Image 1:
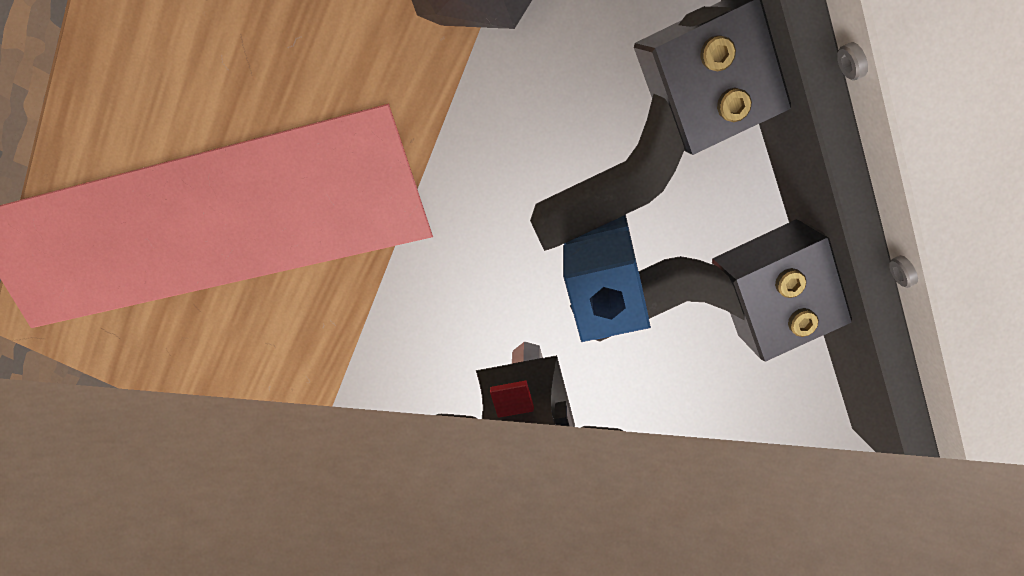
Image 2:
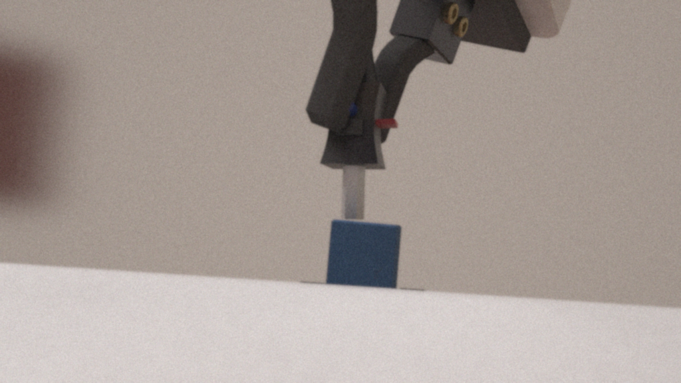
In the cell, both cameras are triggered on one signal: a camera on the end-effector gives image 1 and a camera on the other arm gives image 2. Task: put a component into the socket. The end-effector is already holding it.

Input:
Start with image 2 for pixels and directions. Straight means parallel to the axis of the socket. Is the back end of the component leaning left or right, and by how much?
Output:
Left, 3°
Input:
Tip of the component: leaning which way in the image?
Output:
Right
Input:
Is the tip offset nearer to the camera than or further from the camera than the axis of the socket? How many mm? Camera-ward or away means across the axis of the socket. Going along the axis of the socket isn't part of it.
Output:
Further, 14.0 mm
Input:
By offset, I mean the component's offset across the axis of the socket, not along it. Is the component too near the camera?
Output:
No
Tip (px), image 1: [527, 353]
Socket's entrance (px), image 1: [607, 303]
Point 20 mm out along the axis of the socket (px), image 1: [616, 377]
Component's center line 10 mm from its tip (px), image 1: [526, 393]
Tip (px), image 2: [352, 219]
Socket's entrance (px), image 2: [368, 222]
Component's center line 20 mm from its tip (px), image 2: [355, 124]
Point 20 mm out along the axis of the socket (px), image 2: [377, 112]
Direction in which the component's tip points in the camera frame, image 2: [-0.03, 1.00, -0.05]
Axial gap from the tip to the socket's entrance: 0.3 mm
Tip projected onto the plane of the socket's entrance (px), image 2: [352, 220]
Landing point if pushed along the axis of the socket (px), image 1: [528, 353]
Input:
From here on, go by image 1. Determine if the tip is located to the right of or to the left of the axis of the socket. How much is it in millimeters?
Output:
Left, 11.7 mm
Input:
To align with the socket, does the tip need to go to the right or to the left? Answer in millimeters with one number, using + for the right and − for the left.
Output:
11.7
